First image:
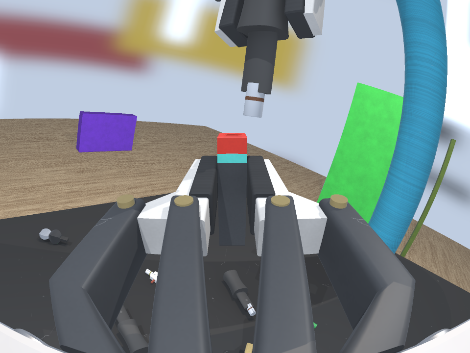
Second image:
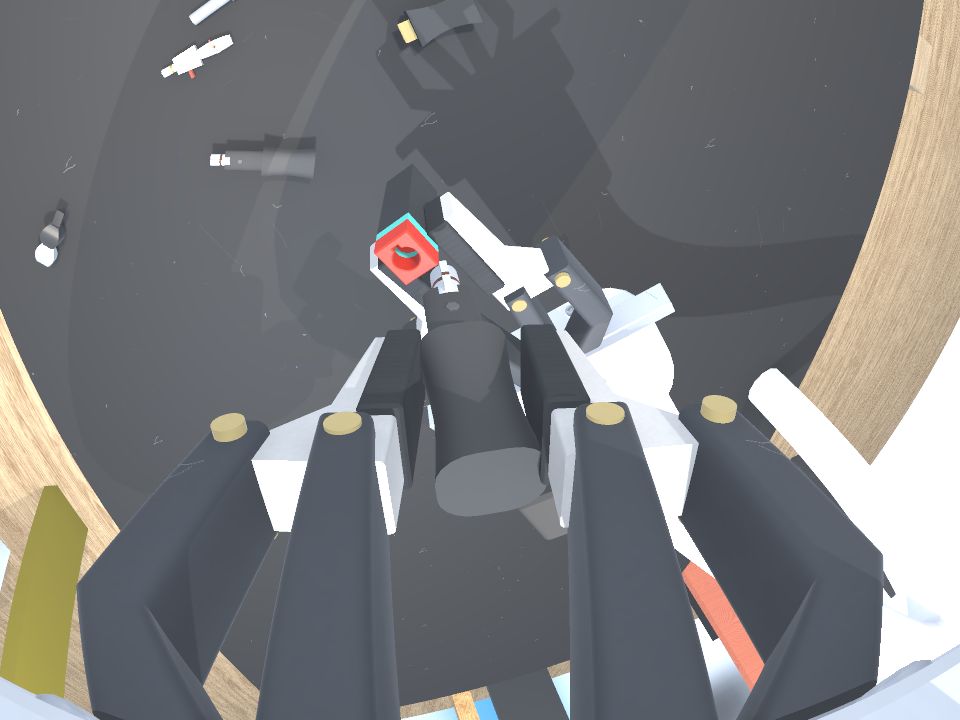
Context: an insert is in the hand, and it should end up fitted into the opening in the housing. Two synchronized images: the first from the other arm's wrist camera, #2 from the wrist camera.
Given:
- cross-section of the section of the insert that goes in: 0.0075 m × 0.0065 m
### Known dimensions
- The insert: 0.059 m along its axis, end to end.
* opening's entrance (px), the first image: (232, 134)
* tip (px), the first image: (252, 116)
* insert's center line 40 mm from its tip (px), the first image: (265, 8)
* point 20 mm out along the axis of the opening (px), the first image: (232, 80)
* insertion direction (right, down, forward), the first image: [0.00, 0.96, 0.29]
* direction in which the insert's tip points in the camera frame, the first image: [-0.12, 0.95, 0.29]
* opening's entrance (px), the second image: (406, 259)
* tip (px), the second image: (443, 275)
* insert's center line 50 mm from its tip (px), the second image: (482, 439)
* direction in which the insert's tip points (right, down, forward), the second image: [-0.17, -0.65, 0.75]
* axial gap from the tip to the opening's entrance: 7.0 mm
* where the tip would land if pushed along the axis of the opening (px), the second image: (442, 259)
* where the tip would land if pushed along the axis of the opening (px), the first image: (252, 136)

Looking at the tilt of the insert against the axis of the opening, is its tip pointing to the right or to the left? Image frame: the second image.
left

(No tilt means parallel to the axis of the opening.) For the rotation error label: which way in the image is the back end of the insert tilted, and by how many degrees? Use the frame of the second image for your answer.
Right, 5.4°

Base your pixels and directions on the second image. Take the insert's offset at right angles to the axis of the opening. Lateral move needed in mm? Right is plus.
-9.0 mm

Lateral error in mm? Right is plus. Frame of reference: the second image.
9.0 mm

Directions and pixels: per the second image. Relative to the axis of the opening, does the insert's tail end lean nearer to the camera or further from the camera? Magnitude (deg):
nearer, 4.2°

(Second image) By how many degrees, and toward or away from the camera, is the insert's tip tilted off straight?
4.2 degrees, away from the camera.

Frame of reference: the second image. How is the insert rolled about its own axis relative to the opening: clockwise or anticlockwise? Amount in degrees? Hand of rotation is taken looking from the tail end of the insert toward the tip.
clockwise, 33.4°
